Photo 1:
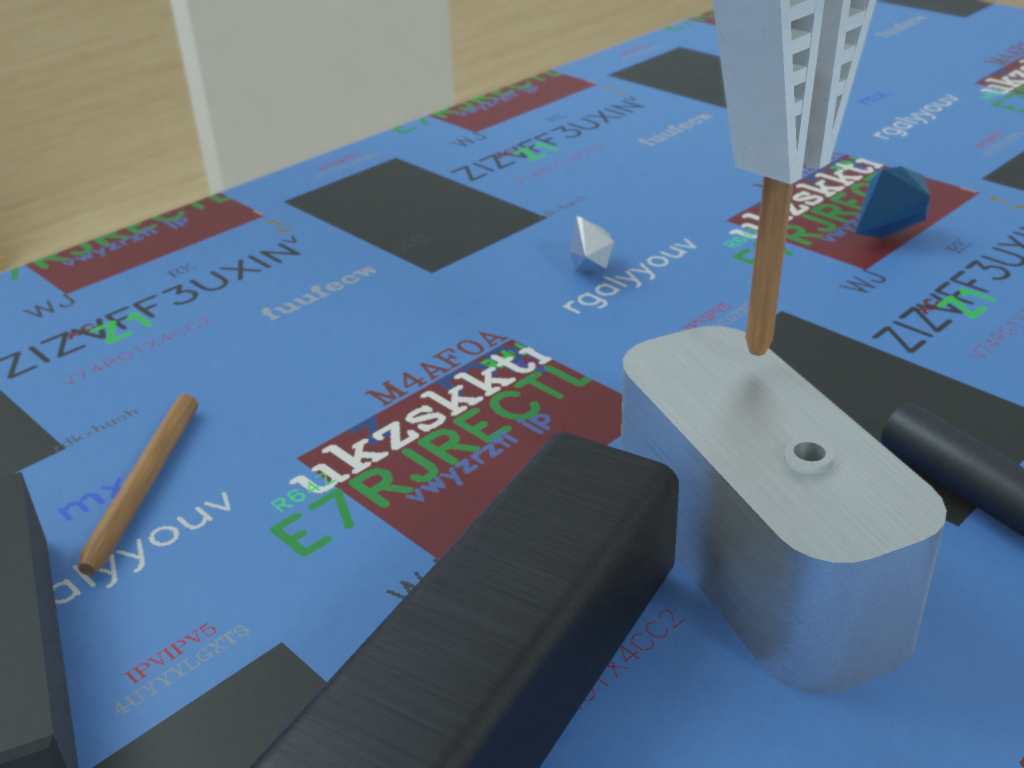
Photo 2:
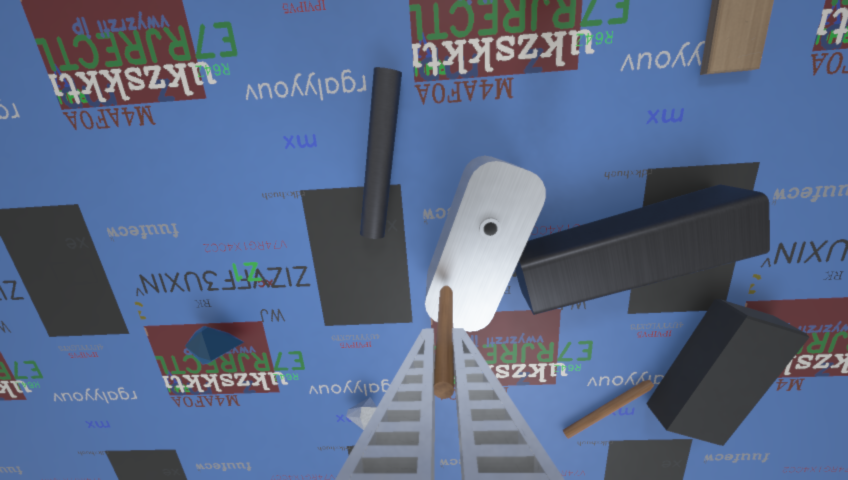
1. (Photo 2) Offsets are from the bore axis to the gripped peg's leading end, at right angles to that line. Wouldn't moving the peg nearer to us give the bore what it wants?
Yes
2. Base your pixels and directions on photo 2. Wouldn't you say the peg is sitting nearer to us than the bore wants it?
No
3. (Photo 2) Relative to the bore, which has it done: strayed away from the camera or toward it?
away
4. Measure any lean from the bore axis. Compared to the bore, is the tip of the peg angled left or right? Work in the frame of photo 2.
Right.
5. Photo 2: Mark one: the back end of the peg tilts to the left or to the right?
left
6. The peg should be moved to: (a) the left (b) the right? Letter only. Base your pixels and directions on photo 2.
b
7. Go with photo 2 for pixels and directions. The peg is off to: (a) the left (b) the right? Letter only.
a
